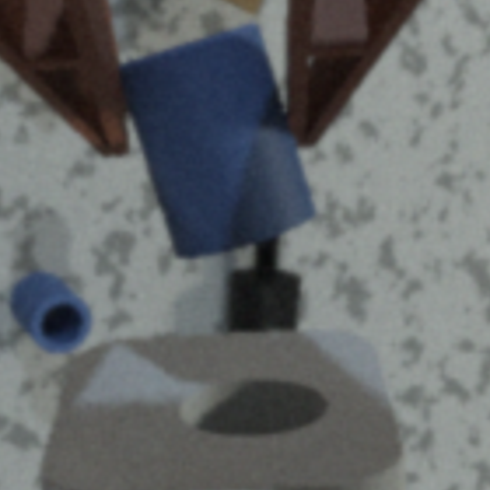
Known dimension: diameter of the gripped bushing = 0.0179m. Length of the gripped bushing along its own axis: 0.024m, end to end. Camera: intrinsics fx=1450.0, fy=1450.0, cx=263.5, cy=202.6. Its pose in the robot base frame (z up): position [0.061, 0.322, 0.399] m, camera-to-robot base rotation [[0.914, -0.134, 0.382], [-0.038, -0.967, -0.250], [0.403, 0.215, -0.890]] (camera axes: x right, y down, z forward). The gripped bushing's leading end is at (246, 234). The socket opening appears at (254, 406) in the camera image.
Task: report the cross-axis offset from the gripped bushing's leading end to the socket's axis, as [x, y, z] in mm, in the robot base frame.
[-1.3, 0.0, 3.2]
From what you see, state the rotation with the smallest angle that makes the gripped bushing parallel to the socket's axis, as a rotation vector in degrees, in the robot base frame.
[11, 0, -11]
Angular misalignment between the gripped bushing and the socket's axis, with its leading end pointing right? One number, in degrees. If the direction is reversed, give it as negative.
14.8
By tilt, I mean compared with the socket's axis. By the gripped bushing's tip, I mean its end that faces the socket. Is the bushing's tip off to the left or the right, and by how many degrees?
The right, 14.8°
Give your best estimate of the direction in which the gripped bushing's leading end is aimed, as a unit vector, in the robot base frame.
[0.19, -0.96, 0.20]
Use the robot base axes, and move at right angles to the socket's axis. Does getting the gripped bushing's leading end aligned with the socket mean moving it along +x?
No
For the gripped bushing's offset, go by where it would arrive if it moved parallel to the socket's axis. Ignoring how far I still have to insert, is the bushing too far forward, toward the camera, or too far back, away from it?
It's too far back.
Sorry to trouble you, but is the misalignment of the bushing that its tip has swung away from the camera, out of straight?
No
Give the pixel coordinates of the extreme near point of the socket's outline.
(255, 436)
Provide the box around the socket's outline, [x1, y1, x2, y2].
[180, 379, 327, 436]
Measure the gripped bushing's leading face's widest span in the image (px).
147
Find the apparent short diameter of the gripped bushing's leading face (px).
22
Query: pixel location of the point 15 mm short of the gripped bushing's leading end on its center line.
(208, 115)
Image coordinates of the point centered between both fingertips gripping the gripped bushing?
(207, 125)
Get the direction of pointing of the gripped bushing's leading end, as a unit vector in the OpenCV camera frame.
[0.30, 0.95, 0.13]
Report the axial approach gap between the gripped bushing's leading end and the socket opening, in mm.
21
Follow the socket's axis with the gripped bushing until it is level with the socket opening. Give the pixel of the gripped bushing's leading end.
(253, 396)
